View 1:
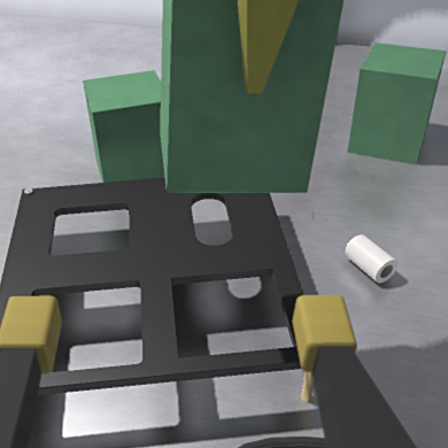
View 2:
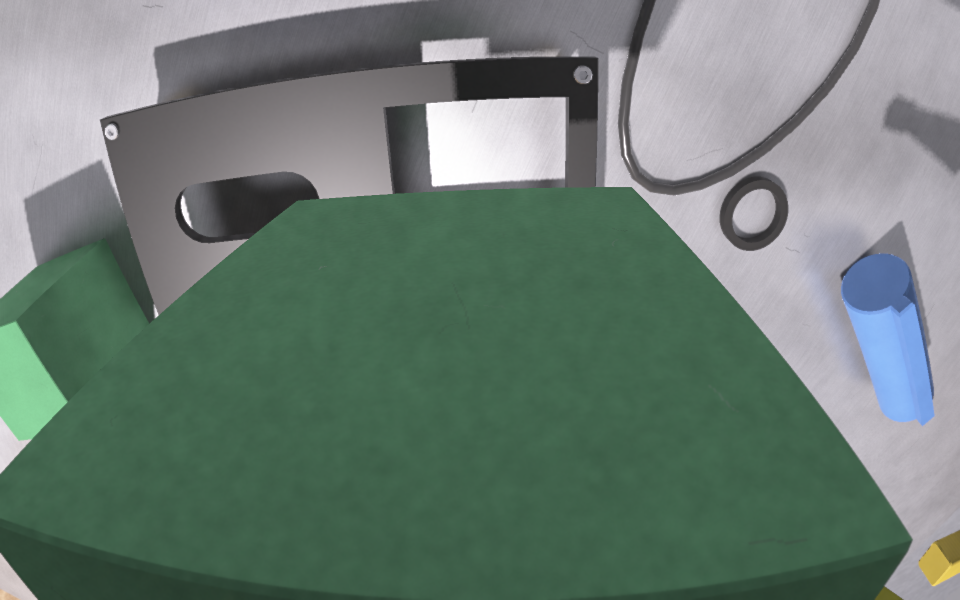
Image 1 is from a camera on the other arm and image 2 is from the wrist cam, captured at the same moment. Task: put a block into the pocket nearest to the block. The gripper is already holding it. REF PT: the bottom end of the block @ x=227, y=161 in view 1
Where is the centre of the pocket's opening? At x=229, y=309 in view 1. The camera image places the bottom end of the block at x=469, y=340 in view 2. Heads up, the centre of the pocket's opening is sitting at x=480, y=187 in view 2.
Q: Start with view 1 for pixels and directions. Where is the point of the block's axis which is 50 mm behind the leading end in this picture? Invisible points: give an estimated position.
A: x=238, y=46
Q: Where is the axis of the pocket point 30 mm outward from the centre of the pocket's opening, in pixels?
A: x=229, y=268
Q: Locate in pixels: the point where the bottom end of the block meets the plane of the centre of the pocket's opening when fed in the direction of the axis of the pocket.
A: x=228, y=301
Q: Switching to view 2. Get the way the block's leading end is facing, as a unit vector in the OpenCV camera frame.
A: [0.04, -0.43, 0.90]
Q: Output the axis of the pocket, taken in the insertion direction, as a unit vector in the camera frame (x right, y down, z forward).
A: [-0.04, -0.52, 0.85]
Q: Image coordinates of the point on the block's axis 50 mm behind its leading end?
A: x=447, y=556
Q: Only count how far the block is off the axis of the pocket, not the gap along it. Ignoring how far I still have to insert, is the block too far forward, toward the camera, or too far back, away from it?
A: It's too far forward.
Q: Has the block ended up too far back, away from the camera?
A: No
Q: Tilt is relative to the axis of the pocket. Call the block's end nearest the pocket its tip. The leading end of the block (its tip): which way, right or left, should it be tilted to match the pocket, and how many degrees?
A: Left, 4°
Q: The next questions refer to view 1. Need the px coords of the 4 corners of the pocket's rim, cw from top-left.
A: x=170, y=277, x=272, y=268, x=295, y=346, x=178, y=358
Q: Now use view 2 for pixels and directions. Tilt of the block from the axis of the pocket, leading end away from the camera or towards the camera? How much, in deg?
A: away, 6°
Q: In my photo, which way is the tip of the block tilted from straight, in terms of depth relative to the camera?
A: Away from the camera
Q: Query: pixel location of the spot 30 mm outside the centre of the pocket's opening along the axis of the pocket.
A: x=486, y=221
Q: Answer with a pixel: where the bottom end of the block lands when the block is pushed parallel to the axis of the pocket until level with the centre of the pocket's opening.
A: x=461, y=187
